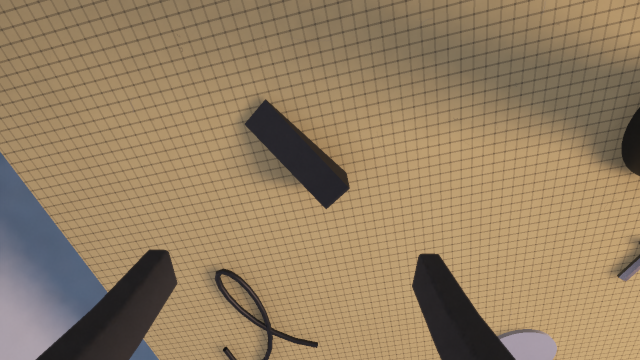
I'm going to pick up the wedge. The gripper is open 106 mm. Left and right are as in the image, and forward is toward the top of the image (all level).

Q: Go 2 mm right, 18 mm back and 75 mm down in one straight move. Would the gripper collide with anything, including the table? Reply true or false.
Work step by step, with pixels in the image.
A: Path of the gripper's tip: [294, 269] to [307, 212]
Height above the table: 117 mm to 42 mm
Nothing is in the way.
Answer: false
